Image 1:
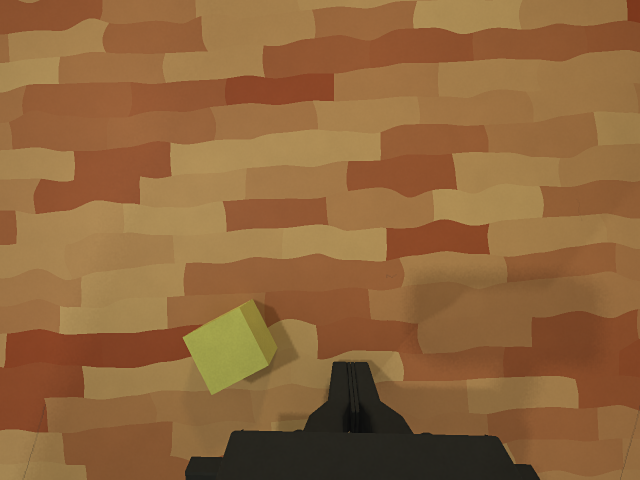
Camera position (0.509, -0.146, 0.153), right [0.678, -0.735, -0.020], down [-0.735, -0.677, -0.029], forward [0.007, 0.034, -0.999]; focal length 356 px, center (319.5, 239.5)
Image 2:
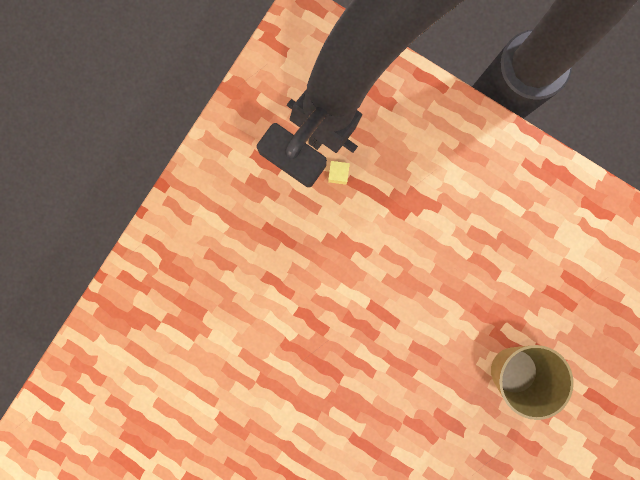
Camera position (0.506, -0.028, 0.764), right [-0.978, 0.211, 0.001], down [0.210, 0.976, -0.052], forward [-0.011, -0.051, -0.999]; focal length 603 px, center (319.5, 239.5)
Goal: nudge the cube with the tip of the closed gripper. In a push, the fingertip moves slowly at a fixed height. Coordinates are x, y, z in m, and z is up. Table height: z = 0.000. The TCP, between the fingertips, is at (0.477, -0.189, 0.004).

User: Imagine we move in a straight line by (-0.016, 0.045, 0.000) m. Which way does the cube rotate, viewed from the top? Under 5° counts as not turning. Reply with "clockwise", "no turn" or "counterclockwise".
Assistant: counterclockwise
